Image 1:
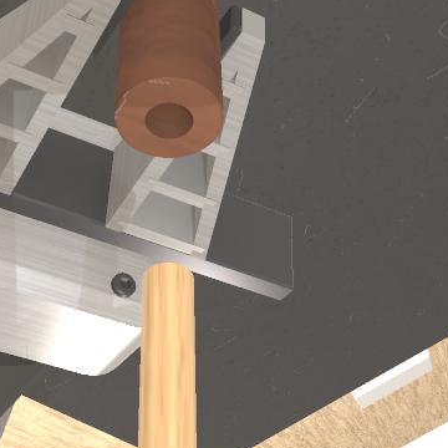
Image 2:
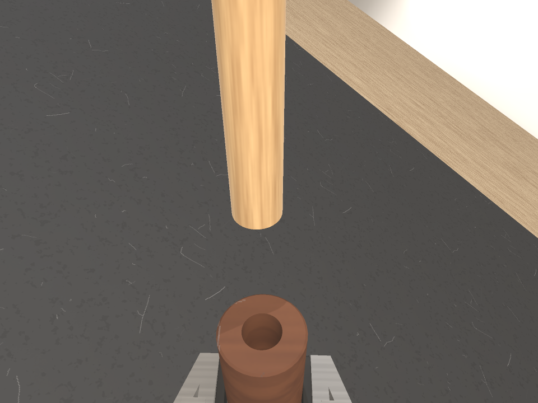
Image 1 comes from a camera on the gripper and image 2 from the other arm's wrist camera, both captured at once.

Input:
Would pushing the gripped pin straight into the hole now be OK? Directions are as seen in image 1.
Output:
Yes. It's lined up and straight, so guide it straight in.
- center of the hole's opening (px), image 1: [169, 121]
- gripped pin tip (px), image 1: [168, 273]
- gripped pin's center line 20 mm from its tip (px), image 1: [167, 413]
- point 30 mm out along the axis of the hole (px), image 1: [168, 285]
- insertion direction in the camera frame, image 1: [0.00, -0.76, 0.65]
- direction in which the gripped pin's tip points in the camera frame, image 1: [0.00, -0.76, 0.65]
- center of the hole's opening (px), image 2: [261, 331]
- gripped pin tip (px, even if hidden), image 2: [257, 215]
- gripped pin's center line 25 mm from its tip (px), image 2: [249, 14]
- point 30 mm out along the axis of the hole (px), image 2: [256, 205]
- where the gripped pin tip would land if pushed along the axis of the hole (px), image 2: [261, 331]
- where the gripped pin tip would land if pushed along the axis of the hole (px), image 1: [169, 121]
